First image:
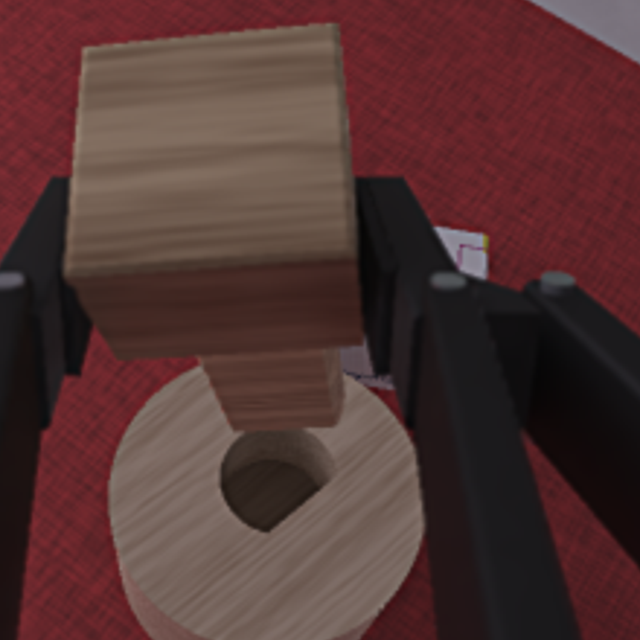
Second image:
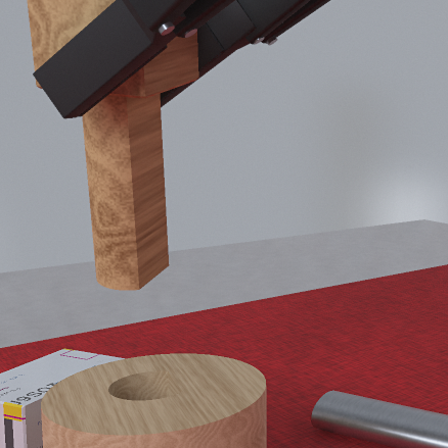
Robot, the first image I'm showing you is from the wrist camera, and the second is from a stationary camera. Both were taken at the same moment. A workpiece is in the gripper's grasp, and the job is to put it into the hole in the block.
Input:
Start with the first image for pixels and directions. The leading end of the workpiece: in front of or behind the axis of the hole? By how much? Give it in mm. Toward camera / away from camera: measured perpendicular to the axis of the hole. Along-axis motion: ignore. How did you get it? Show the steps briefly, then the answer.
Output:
The first image: tip at (283, 396), hole at (278, 478)
The second image: tip at (135, 274), hole at (150, 385)
Let g be the gap along the axis, d the offset away from the first image's camera, and s the offset to the right in the first image
s ≈ -3.4 mm
In the first image it looks 18.9 mm out along the axis: 0.35 g + 0.94 d + 0.02 s = 18.9
In the second image it looks 43.6 mm out along the axis: 0.94 g + 0.24 d + 0.26 s = 43.6
Solving: g = 46.6 mm, d = 2.8 mm
Final answer: 2.8 mm behind

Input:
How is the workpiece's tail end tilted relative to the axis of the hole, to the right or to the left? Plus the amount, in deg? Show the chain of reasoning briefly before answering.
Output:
Tip at (283, 396)
50 mm back along its center line: (257, 309)
If it were straight, that would be at (305, 291)
The difference has a component of 42.6 px to the left
At about 5.17 px/mm, that's 42.6 / 5.17 = 8.2 mm
Its tail end leans asin(8.2 / 50) = 9° that way, so its tip points to the right
Final answer: 9 degrees left

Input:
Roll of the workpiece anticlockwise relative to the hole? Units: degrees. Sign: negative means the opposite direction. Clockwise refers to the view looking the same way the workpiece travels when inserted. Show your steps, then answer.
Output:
Across its tip, its midline runs from (222, 399) to (345, 392)
Matched to the hole, that would run from (237, 436) to (328, 356)
So it's rolled about 41° clockwise
Final answer: -41

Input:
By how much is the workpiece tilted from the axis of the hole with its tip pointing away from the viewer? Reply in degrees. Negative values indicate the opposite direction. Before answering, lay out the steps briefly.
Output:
Tip at (283, 396)
50 mm back along its center line: (257, 309)
If it were straight, that would be at (305, 291)
The difference has a component of 24.8 px toward the viewer
At about 4.5 px/mm, that's 24.8 / 4.5 = 5.5 mm
Its tail end leans asin(5.5 / 50) = 6° that way, so its tip points away from the viewer
Final answer: 6
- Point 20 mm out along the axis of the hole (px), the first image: (285, 451)
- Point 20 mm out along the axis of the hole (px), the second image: (149, 338)
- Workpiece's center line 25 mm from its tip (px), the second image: (131, 215)
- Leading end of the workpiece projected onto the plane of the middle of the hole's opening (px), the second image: (139, 386)
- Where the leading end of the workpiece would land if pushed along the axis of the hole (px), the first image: (269, 465)
